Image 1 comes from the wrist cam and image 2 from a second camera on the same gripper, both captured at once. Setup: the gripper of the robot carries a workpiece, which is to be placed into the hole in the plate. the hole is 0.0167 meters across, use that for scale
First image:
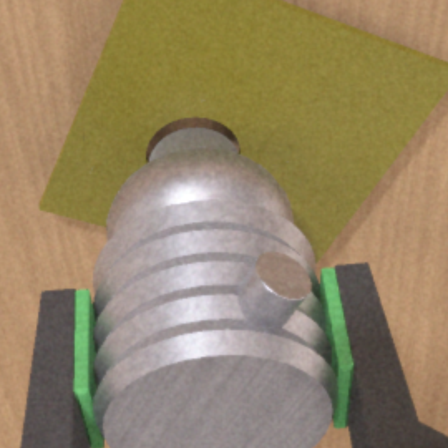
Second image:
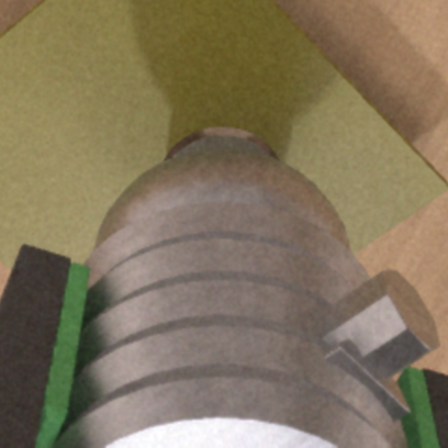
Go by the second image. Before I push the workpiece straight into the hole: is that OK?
Yes. It's lined up and straight, so push it straight in.
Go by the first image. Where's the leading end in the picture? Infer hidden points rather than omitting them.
(194, 161)
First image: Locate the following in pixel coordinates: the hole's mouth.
(193, 154)
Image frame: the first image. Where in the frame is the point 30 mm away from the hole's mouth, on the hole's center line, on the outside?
(204, 283)
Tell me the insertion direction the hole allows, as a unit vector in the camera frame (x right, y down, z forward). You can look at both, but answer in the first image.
[-0.07, -0.80, 0.59]
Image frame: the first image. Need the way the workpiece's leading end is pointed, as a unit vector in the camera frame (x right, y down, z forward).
[-0.08, -0.80, 0.59]
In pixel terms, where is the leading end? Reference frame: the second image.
(222, 183)
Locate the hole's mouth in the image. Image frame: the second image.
(221, 179)
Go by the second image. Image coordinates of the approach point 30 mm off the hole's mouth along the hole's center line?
(221, 341)
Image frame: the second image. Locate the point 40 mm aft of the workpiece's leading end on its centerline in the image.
(222, 420)
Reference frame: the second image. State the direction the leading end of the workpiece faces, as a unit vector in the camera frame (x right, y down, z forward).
[0.00, -0.40, 0.92]
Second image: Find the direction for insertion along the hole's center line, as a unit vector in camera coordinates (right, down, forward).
[0.00, -0.40, 0.92]
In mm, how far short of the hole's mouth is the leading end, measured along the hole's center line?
1.3 mm
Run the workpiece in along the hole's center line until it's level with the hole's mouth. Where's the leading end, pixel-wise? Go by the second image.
(222, 177)
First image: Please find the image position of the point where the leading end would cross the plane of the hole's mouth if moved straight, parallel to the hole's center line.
(193, 156)
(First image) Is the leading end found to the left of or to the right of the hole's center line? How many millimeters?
0.0 mm
